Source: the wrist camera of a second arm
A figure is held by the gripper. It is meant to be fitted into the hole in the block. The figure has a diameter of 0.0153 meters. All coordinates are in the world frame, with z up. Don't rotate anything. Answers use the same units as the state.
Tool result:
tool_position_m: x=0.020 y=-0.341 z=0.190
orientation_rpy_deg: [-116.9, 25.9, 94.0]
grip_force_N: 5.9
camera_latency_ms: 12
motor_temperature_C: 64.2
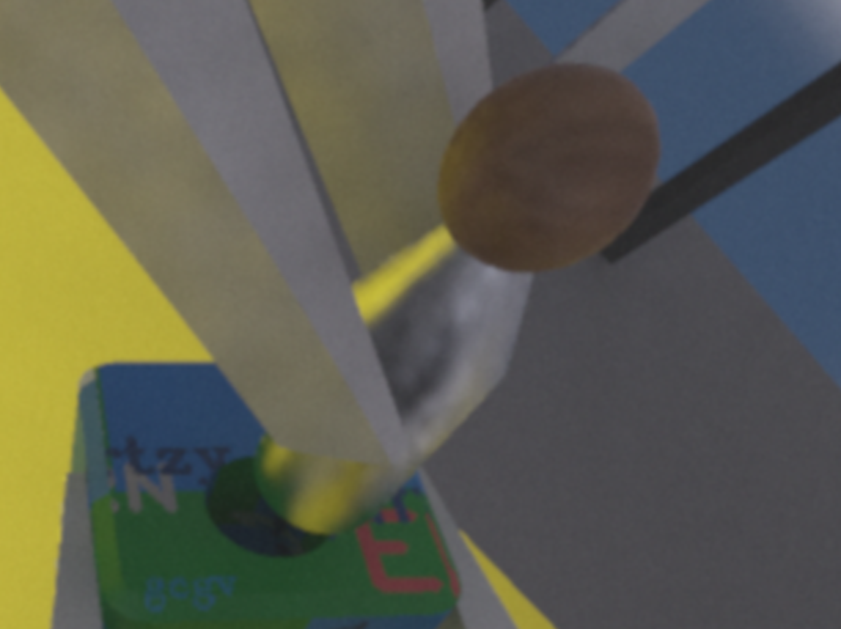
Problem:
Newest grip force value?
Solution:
5.9 N
